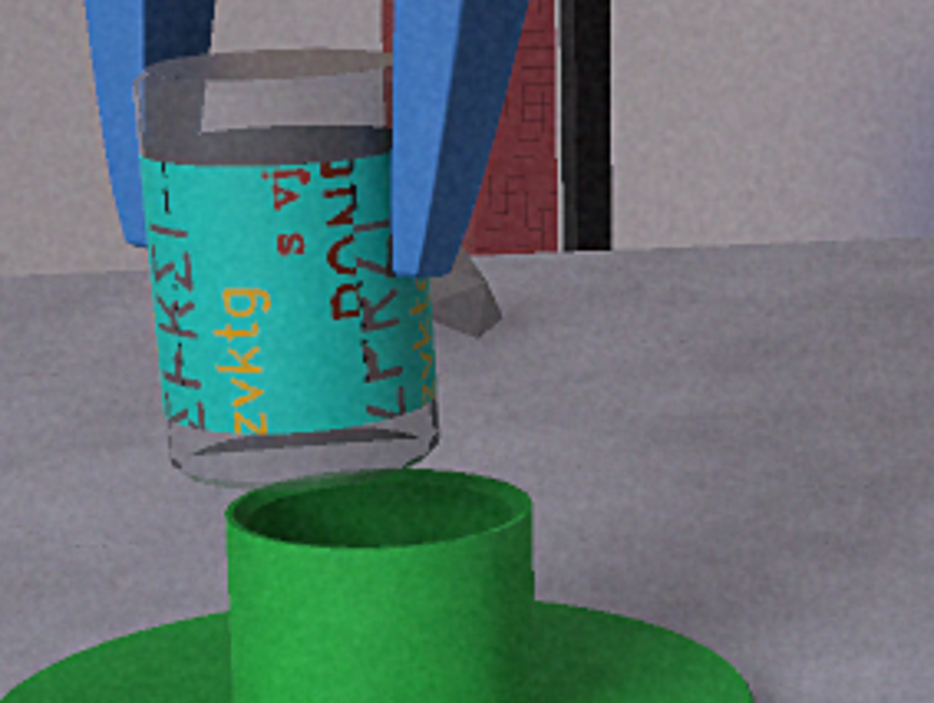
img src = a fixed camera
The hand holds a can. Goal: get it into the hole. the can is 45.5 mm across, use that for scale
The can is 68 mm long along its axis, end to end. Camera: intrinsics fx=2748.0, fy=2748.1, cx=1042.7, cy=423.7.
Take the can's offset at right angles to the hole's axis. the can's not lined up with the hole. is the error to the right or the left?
to the left
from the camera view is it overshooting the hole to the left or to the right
to the left
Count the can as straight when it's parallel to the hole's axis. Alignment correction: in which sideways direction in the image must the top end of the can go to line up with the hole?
Right
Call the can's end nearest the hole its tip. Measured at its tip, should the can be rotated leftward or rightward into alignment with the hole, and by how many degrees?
Leftward, 2°
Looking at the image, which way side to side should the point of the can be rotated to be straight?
Left
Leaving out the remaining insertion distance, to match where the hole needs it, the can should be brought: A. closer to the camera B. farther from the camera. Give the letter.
B
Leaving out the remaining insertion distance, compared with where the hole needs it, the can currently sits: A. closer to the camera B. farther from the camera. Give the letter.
A
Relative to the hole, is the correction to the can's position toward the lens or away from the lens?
Away from the lens
